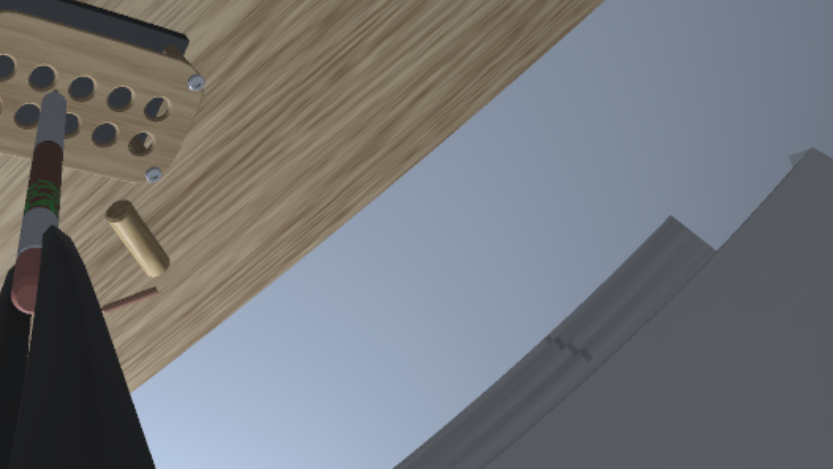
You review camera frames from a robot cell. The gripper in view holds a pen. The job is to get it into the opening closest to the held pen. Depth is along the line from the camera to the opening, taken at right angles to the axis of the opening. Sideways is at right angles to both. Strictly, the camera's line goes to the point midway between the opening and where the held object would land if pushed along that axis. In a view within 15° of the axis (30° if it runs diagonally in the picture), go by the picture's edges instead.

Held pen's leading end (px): [55, 90]
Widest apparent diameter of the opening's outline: 26 px
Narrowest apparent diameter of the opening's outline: 23 px
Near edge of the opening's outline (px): [38, 67]
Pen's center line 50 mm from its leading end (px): [49, 145]
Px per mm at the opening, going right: 3.2
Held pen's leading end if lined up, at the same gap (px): [51, 95]
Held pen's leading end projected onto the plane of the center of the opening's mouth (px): [47, 73]

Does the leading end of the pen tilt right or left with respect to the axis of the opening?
Right

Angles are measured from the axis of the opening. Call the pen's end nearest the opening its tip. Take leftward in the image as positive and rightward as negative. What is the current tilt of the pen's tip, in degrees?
-8°

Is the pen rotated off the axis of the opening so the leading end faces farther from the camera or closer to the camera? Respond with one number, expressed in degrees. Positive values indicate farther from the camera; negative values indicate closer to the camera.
14

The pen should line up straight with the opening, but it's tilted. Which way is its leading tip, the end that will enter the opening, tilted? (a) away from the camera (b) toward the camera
a

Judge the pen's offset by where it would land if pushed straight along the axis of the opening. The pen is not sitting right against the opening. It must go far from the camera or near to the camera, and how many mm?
Far from the camera, by 1 mm.

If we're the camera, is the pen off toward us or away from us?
toward us

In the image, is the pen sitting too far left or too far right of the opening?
Right

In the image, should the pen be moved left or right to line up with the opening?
Left
